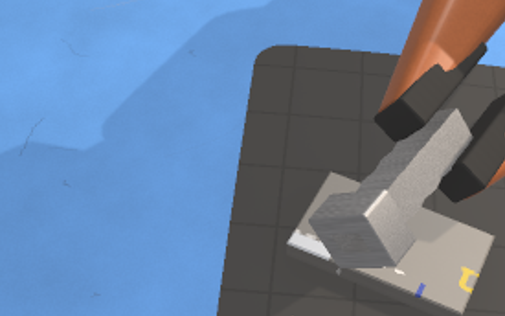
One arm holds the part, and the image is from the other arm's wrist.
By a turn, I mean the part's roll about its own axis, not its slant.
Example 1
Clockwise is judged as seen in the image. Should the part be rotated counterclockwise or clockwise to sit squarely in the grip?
counterclockwise

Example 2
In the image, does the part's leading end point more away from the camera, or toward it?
toward
